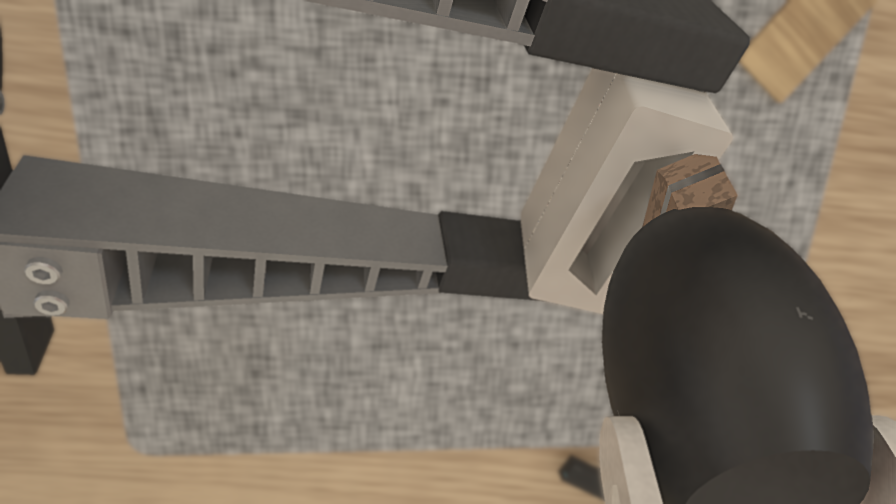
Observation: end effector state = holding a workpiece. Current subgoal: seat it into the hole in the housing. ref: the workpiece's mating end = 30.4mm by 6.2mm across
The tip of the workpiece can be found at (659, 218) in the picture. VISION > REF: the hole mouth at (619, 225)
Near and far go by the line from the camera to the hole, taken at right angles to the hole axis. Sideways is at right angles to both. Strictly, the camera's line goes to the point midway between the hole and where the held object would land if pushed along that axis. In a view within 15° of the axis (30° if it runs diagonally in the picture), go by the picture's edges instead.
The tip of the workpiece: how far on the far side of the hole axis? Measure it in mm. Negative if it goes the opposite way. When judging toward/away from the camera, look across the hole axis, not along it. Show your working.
Tip at (659, 218), hole at (619, 225)
Gap along the axis ≈ 1.9 mm
Pushed straight in, it lands at (657, 210)
Its miss has a component of 2.7 px nearer to the camera
Scale that way ≈ 4.54 px/mm
Offset = 2.7 / 4.54 = 0.6 mm
Answer: -0.6
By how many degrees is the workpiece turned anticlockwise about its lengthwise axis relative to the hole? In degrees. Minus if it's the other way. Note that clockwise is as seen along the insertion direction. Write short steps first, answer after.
Across its tip, its midline runs from (644, 218) to (675, 217)
Matched to the hole, that would run from (646, 214) to (673, 221)
So it's rolled about 18° anticlockwise
Answer: 18
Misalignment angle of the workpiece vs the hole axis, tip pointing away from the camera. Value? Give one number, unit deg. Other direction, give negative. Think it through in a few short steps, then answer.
If it were straight, the workpiece would be seen about 42° from end-on
It's seen about 42° from end-on
Its rear end leans 42 - 42 = 0°
Answer: 0
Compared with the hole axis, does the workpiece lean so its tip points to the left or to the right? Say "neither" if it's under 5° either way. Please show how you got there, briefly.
Tip at (659, 218)
30 mm back along its center line: (718, 371)
If it were straight, that would be at (718, 371)
The difference has a component of 0.0 px to the left
At about 8.63 px/mm, that's 0.0 / 8.63 = 0.0 mm
Its rear end leans asin(0.0 / 30) = 0° that way
Answer: neither
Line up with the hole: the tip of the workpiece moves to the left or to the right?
Left
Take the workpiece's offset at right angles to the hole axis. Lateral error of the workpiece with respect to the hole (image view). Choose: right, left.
Right
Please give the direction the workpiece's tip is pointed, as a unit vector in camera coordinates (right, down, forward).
[0.01, -0.67, 0.74]
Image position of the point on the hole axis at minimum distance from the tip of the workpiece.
(621, 233)
